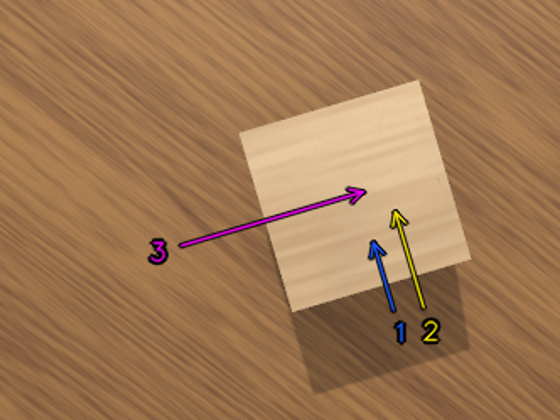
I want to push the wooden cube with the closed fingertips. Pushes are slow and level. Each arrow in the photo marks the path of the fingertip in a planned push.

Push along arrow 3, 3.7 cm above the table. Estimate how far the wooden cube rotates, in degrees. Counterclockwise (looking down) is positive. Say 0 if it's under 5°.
0
